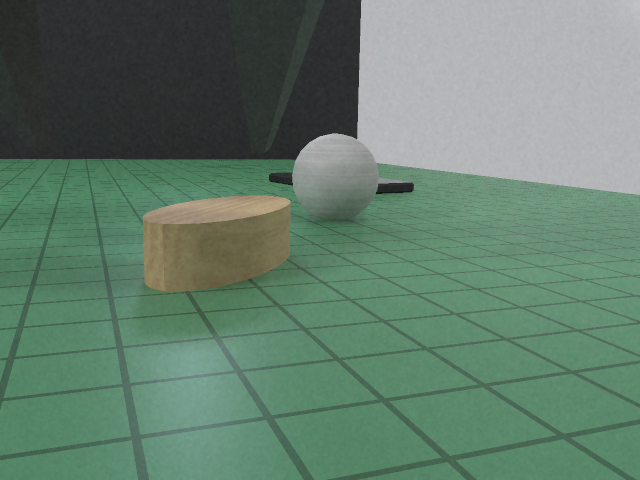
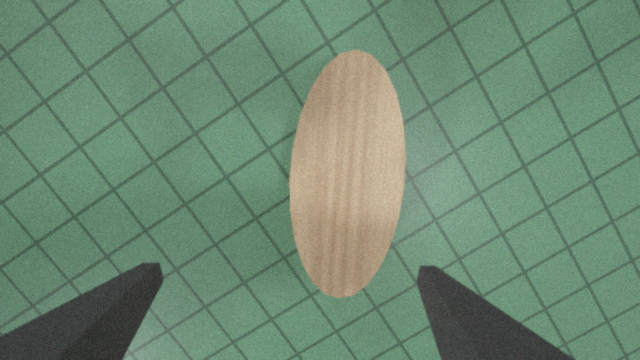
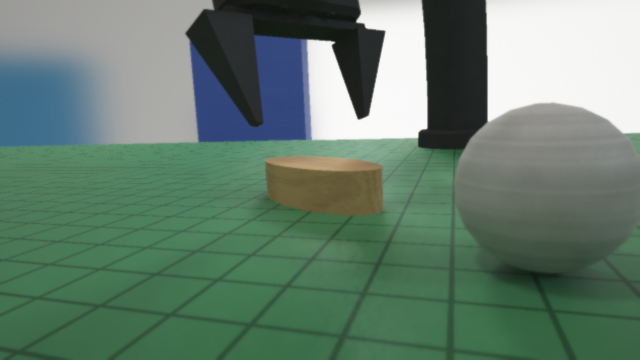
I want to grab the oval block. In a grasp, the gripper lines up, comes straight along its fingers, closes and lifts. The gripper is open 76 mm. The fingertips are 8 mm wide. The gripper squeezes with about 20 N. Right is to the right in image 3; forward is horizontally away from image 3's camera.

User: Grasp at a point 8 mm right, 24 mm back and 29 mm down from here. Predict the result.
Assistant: It's held firmly, and lifts cleanly.
